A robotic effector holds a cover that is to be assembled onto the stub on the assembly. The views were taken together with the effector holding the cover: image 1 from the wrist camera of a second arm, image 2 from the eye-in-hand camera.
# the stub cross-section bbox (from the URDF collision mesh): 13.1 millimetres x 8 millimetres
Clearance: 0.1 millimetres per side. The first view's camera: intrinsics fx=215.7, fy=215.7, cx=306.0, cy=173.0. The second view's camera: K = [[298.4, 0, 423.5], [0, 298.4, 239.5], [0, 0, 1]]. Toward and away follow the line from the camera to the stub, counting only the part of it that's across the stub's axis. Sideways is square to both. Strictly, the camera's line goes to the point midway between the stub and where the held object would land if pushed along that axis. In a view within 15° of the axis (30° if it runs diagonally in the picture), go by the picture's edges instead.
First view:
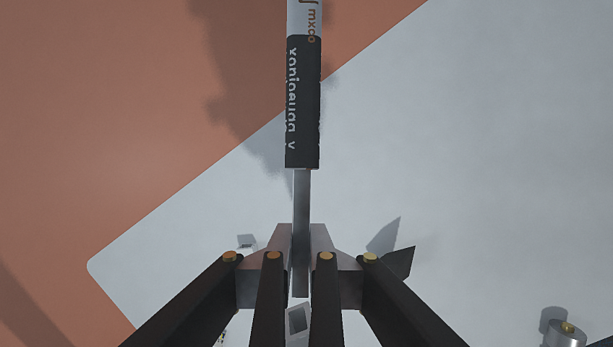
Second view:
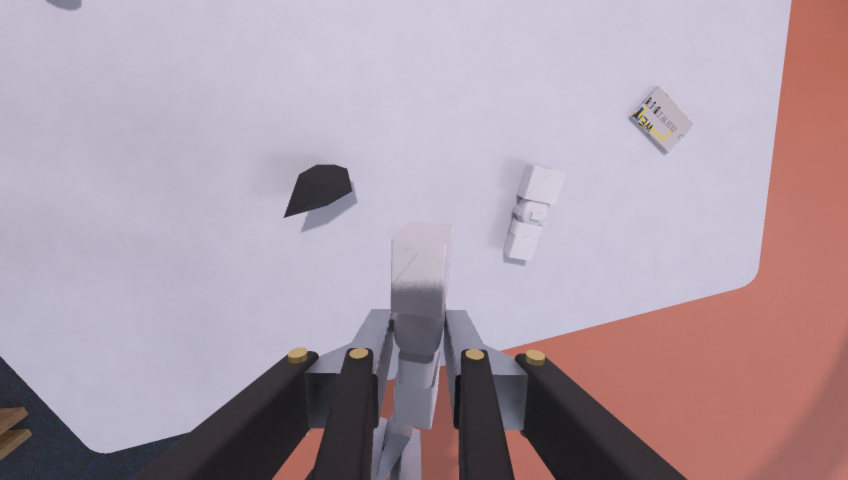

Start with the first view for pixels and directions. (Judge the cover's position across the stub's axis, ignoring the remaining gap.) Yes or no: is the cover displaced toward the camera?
Yes
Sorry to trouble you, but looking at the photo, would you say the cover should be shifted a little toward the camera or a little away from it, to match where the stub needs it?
away
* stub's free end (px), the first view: [300, 289]
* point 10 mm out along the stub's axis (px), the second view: [412, 404]
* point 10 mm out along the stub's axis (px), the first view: [299, 310]
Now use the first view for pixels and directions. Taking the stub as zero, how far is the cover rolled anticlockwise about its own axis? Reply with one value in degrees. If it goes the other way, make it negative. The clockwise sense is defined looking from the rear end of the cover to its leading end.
-6
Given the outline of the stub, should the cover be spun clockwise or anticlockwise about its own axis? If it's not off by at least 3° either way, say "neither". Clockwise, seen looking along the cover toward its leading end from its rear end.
anticlockwise
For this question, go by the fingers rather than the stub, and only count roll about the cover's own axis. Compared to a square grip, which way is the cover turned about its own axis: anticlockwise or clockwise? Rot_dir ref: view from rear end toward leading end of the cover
clockwise
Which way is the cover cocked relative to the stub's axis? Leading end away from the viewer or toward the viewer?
toward
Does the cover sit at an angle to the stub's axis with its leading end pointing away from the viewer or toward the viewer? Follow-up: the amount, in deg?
toward, 9°
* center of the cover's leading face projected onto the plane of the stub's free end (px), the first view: [297, 292]
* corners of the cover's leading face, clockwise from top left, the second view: [405, 384], [437, 390], [431, 430], [392, 423]
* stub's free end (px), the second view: [404, 418]
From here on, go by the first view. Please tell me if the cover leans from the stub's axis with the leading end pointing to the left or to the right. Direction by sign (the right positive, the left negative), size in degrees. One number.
-18
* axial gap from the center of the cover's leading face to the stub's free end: 13.2 mm
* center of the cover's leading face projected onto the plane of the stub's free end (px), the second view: [406, 425]
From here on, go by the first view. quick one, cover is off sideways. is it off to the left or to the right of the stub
to the left
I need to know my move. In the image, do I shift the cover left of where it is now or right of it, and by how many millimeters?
Right of it, 1.1 mm
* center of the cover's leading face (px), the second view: [416, 405]
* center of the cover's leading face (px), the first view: [297, 320]
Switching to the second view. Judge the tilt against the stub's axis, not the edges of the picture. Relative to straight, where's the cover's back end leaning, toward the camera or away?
It's leaning away from the camera.
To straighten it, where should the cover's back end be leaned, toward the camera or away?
It should be leaned toward the camera.
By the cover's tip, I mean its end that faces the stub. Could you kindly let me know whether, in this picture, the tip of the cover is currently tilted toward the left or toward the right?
The tip is tilted toward the right.
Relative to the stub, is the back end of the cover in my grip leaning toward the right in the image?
No
